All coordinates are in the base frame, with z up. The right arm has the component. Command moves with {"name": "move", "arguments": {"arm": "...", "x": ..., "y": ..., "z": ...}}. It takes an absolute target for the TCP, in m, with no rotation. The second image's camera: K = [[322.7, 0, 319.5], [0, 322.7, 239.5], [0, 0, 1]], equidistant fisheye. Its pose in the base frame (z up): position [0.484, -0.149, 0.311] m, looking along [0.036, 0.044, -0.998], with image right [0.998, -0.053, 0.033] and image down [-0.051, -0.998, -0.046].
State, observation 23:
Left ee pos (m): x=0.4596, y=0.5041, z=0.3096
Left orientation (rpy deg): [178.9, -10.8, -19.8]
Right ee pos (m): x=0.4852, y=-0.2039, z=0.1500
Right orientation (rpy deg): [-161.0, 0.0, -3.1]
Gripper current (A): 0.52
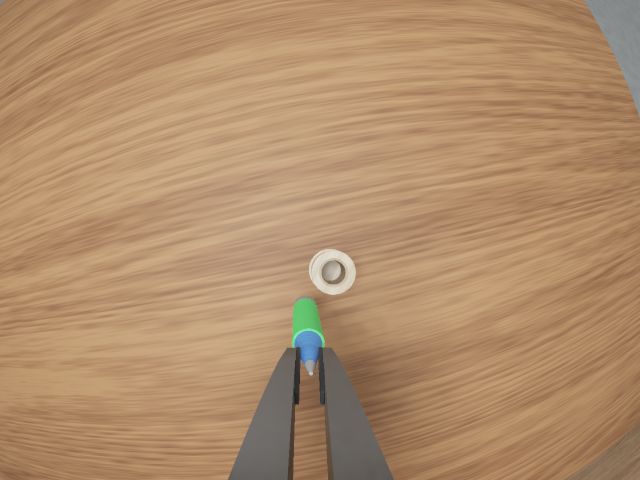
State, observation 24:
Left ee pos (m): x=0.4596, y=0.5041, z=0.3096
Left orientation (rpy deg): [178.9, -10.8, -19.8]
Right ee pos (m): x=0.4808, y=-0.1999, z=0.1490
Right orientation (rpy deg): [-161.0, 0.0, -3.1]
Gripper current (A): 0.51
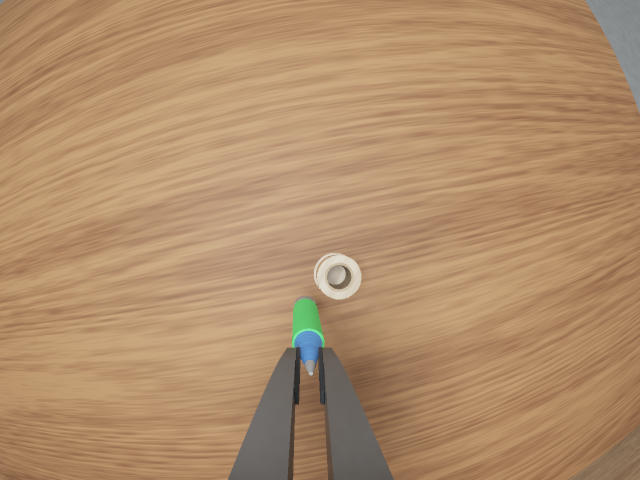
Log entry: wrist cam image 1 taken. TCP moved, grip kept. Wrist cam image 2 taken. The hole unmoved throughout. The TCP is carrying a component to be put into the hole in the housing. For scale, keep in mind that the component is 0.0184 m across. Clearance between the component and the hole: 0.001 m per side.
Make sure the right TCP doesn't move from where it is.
{"name": "move", "arguments": {"arm": "right", "x": 0.4808, "y": -0.1999, "z": 0.1490}}
